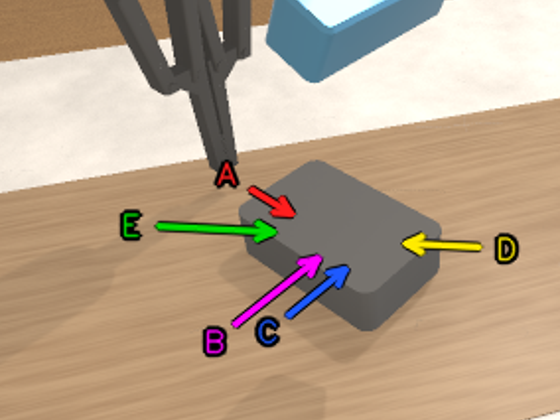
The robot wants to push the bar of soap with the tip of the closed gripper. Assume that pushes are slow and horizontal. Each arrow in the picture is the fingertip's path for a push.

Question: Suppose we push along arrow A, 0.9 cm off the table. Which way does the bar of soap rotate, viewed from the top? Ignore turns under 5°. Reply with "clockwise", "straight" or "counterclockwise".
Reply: straight
